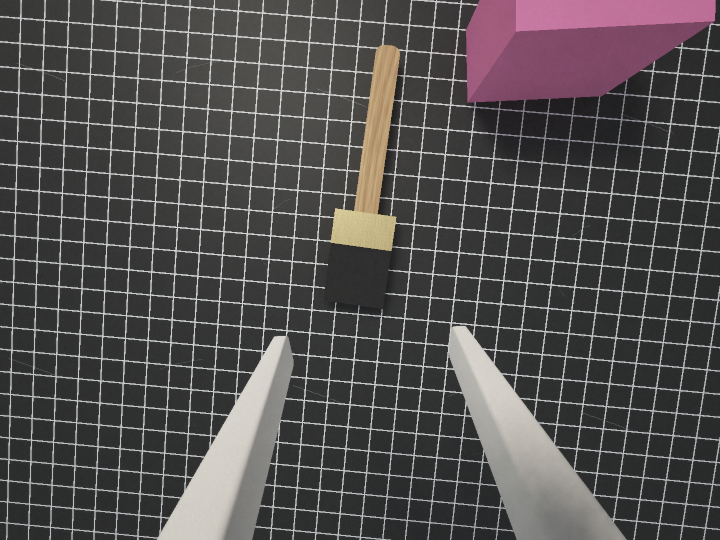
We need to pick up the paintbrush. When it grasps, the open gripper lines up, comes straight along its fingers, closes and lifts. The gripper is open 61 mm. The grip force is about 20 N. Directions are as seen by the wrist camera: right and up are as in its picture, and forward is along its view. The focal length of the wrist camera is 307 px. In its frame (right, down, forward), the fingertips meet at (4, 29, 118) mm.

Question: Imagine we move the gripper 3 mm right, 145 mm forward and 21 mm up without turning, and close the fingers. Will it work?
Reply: No.

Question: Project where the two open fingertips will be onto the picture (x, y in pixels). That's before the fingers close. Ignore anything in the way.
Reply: (332, 280) and (403, 276)
